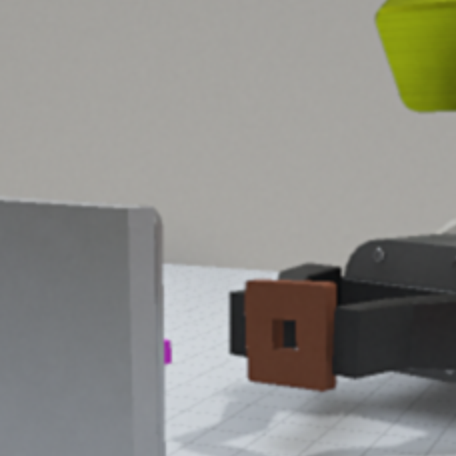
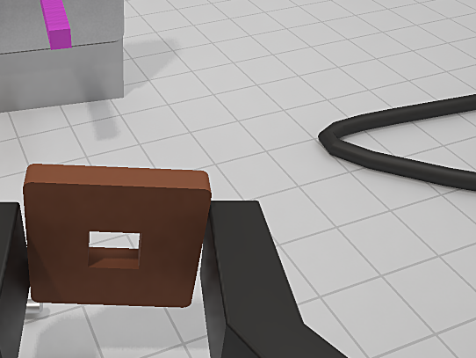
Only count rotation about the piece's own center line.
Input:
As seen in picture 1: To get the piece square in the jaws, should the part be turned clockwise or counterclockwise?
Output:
clockwise
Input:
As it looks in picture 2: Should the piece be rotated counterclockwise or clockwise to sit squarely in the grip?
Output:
counterclockwise
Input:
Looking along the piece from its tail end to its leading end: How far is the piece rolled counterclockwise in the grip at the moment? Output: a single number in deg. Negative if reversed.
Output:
-4
